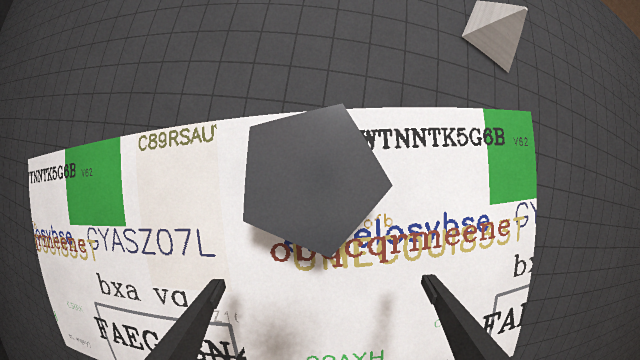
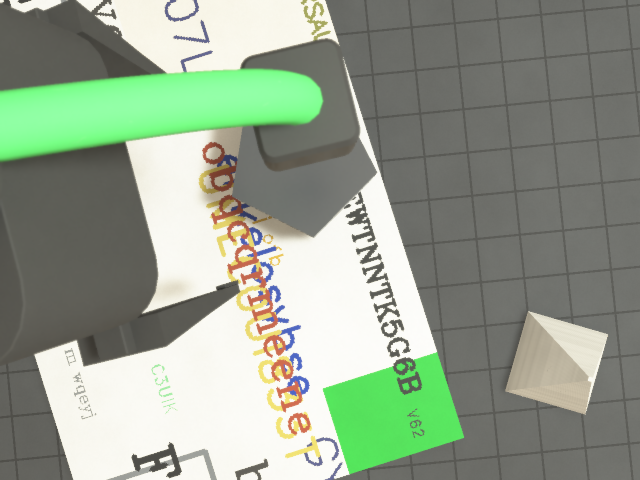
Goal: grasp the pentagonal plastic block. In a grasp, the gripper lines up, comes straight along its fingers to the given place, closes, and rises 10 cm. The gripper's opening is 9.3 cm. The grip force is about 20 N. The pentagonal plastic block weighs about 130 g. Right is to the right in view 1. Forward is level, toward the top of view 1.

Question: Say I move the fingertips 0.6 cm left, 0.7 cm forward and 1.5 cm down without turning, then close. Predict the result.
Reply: The fingers miss it, and close on air.

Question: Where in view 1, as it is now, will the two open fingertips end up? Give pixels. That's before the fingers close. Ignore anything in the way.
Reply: [223, 259] and [402, 256]

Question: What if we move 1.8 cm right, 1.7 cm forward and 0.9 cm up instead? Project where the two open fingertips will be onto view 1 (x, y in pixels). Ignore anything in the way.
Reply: [255, 256] and [466, 246]
